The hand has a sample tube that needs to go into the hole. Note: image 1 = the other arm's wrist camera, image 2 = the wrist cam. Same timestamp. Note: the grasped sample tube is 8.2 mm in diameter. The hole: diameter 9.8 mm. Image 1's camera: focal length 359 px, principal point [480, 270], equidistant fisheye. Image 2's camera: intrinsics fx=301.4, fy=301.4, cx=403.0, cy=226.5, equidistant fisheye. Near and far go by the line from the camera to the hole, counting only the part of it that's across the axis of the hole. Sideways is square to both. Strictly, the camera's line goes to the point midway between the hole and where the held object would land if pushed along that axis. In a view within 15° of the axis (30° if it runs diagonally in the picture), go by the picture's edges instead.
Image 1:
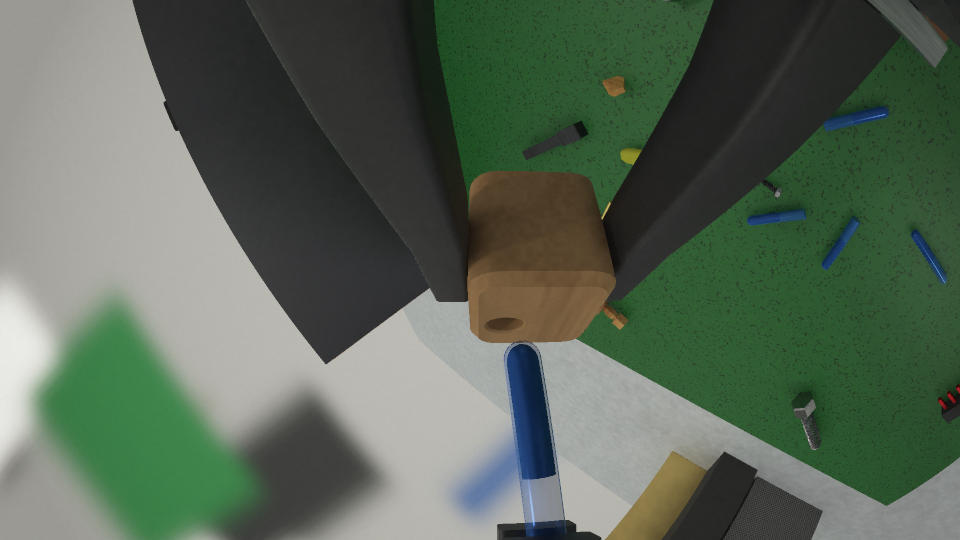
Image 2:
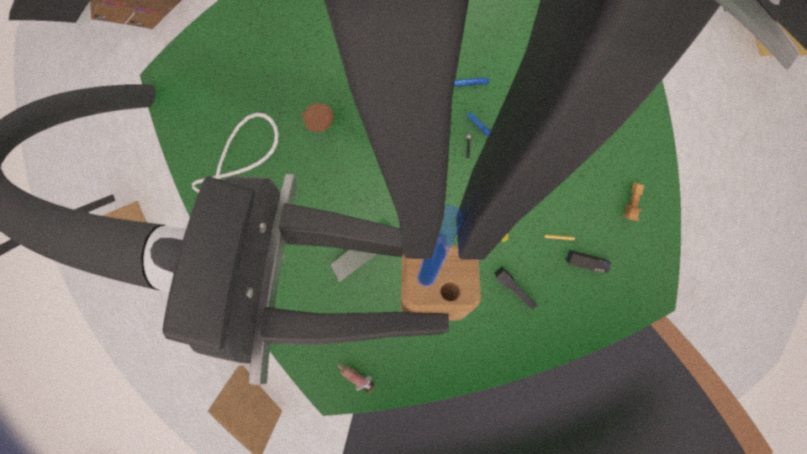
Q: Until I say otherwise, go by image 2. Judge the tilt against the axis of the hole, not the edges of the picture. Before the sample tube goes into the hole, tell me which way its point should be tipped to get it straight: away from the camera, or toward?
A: Away
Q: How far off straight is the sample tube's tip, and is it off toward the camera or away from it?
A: 8°, toward the camera
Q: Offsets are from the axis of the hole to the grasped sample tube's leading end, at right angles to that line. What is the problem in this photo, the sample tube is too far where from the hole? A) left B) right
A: A
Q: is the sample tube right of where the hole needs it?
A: no
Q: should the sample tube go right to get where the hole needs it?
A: yes
